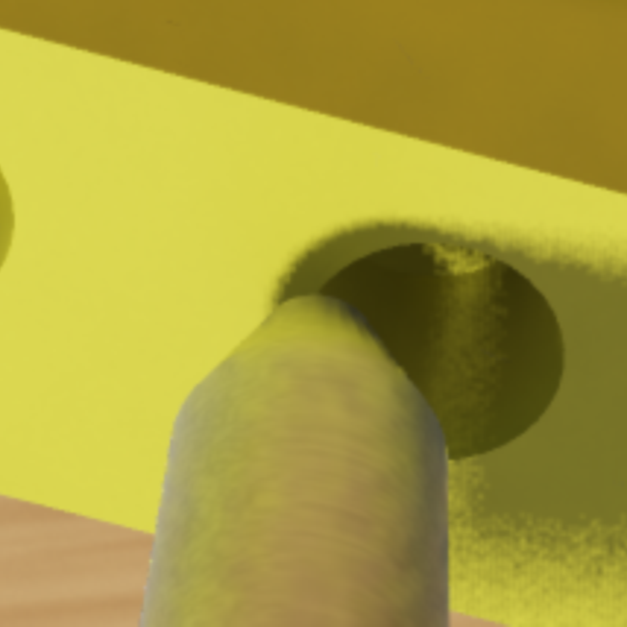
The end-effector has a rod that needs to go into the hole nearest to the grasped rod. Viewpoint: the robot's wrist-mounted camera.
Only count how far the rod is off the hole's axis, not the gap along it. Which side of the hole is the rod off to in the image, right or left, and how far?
Left, 8.1 mm

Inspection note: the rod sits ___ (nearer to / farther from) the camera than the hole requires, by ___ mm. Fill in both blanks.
Nearer to, 3.1 mm
